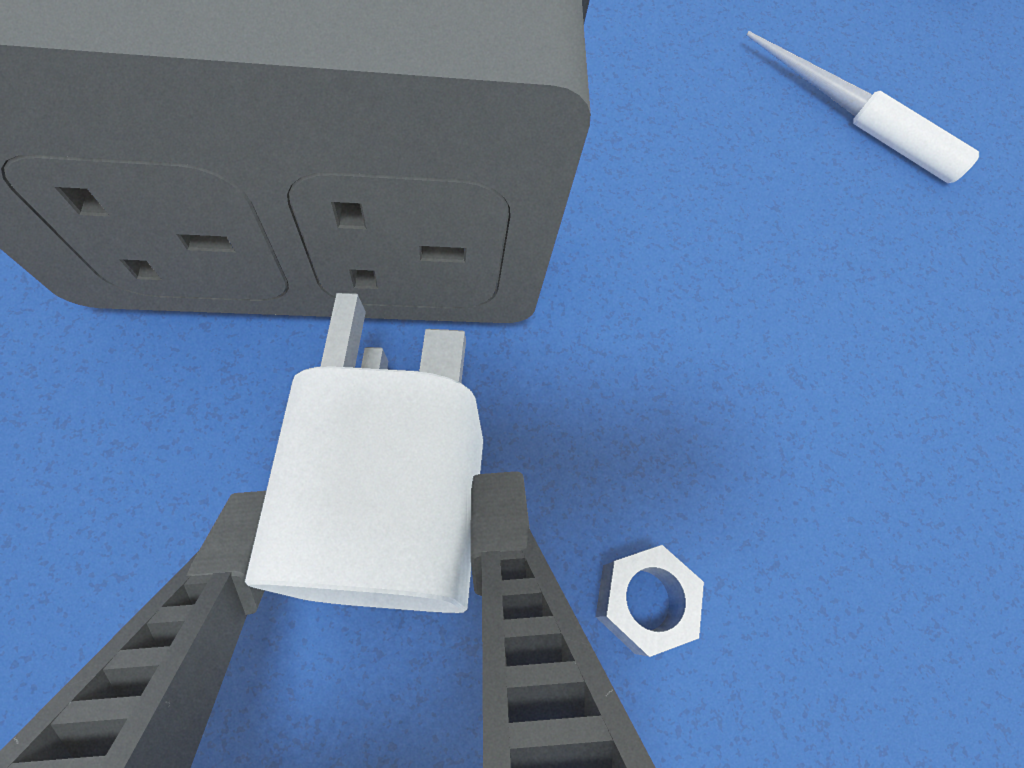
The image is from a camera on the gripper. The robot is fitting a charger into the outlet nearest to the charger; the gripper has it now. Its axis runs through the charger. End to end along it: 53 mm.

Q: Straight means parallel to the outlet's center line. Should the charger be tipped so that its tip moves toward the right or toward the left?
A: Its tip should move toward the left.

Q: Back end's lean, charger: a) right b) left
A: b

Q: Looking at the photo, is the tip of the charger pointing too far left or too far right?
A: It's pointing too far right.

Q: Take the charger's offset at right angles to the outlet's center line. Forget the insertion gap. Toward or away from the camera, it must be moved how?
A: Toward the camera

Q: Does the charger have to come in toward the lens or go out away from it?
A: in

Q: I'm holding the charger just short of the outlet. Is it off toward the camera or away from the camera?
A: It's off away from the camera.

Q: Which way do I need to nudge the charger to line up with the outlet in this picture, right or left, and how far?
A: Left, 2.0 mm

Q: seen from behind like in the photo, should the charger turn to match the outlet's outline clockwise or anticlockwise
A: clockwise

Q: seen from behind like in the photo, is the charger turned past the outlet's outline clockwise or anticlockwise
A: anticlockwise

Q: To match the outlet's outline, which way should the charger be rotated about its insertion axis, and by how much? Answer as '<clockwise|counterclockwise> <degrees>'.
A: clockwise 7.1
